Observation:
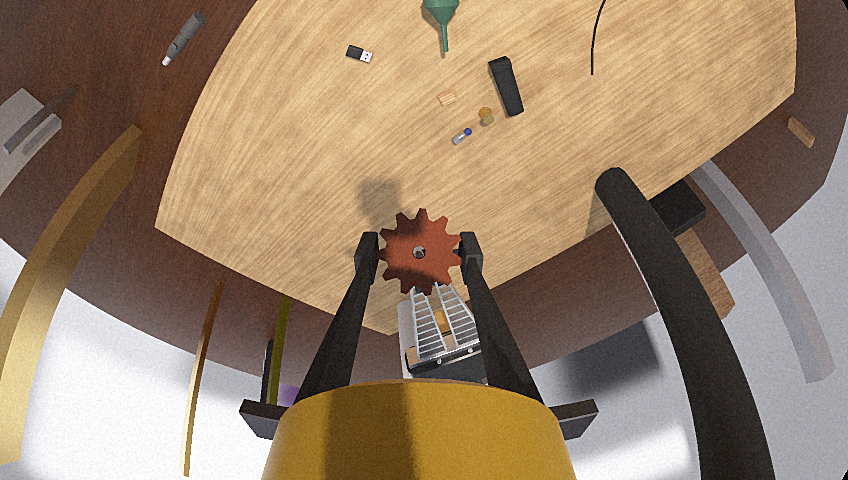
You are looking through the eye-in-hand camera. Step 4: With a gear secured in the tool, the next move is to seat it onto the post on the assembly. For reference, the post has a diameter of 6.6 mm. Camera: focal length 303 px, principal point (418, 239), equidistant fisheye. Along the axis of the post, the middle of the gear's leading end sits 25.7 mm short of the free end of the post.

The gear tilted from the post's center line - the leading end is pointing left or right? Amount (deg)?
Right, 2.4°
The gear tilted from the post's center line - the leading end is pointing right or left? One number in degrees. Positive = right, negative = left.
2.4
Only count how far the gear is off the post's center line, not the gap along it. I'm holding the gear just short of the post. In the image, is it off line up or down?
up
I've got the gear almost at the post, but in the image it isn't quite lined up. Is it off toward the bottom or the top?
top
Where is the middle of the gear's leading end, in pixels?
(419, 251)
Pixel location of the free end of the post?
(419, 254)
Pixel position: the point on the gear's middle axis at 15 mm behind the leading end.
(419, 252)
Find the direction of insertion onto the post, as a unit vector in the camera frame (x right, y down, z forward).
[-0.04, 0.03, 1.00]
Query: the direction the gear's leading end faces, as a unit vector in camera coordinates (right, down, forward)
[0.00, 0.03, 1.00]
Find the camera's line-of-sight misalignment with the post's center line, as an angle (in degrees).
2.7°
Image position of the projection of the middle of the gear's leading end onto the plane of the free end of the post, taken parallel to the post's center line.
(417, 251)
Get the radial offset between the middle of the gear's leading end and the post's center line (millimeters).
2.6 mm
